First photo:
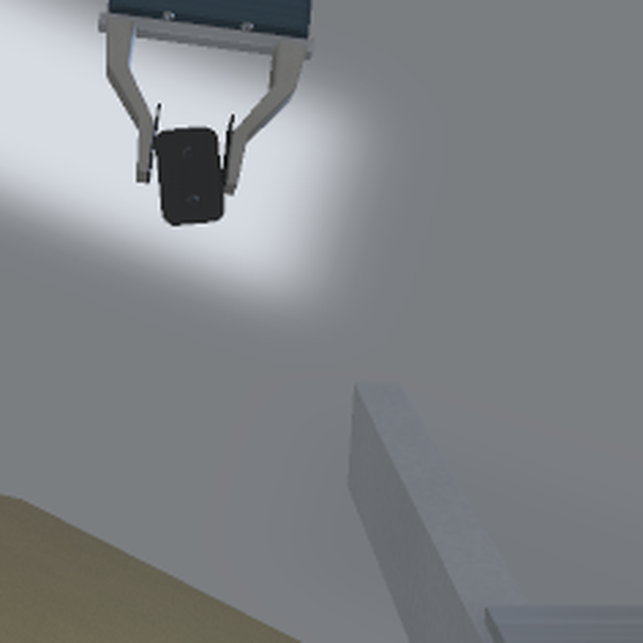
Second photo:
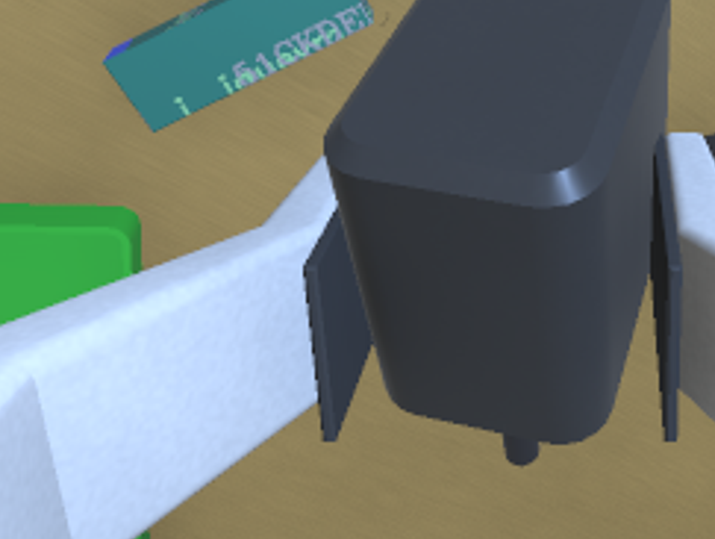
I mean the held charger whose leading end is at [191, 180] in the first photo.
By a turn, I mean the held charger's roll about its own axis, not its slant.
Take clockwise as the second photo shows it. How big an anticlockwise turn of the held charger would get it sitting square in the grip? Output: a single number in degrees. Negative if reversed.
14
